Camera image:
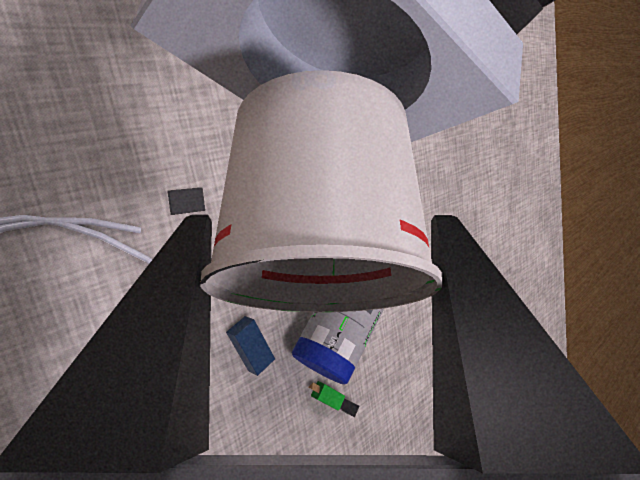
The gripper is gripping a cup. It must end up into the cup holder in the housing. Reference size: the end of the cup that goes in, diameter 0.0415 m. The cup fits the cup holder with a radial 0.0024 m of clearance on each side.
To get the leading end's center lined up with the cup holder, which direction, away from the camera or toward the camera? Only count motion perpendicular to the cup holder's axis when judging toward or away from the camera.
toward

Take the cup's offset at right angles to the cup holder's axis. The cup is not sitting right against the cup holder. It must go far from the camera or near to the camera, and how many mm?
Near to the camera, by 7.8 mm.

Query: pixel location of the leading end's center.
[321, 128]

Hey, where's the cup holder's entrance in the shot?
[333, 64]

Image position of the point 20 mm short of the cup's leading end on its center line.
[321, 202]

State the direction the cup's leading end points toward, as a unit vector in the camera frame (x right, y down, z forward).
[0.00, -0.95, 0.32]

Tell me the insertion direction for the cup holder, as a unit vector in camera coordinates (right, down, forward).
[0.21, -0.92, 0.32]

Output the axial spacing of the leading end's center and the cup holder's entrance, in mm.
13.0 mm

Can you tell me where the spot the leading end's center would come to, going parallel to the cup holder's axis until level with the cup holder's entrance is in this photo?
[331, 85]
